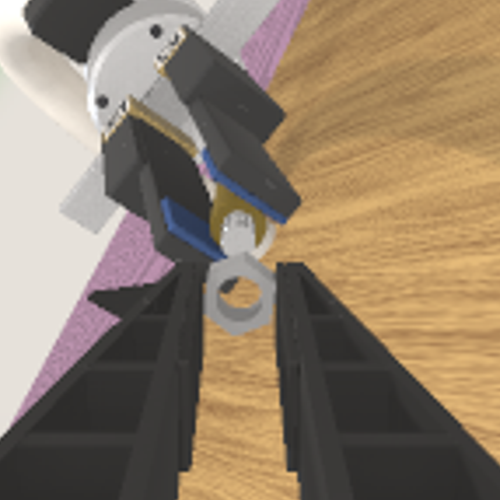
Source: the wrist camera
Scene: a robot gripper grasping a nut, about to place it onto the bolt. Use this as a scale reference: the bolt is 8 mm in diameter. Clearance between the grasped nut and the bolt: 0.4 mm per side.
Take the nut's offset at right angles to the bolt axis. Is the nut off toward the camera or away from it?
away
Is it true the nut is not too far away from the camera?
No
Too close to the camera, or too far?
Too far.
